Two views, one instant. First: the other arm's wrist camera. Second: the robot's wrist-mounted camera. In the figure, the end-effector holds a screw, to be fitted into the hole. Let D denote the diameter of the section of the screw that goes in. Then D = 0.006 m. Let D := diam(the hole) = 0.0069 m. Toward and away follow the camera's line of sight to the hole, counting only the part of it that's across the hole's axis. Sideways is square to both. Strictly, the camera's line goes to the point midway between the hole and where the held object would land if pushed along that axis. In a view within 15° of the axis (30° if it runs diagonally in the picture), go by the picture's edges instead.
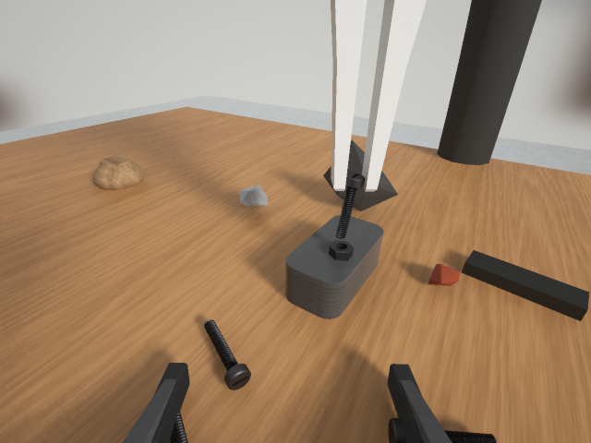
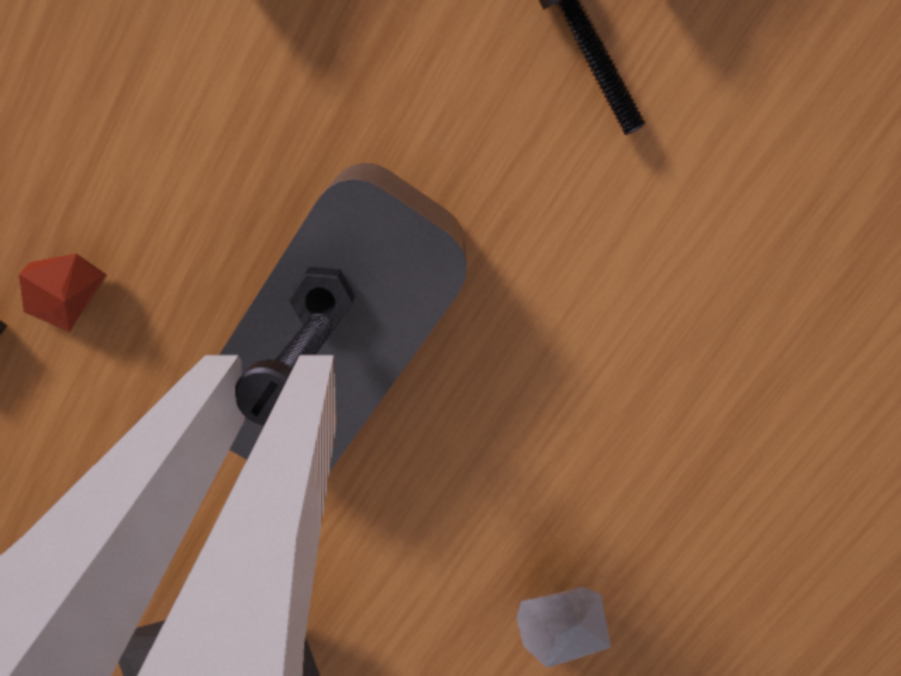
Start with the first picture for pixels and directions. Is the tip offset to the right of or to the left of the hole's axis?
left
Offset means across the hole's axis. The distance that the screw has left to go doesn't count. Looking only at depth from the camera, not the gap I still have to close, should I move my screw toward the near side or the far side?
Toward the near side.
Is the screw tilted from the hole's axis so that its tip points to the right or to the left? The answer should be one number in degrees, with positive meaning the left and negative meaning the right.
6
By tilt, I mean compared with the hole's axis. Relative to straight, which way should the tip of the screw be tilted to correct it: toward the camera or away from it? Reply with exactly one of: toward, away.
away
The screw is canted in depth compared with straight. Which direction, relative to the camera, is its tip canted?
Toward the camera
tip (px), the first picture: [340, 236]
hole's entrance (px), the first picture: [341, 246]
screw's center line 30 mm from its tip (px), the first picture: [351, 191]
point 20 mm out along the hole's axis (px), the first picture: [345, 216]
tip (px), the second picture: [320, 325]
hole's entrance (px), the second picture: [320, 302]
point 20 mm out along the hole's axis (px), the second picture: [305, 331]
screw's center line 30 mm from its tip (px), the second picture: [279, 378]
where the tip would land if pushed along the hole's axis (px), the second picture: [322, 320]
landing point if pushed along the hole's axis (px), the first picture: [339, 242]
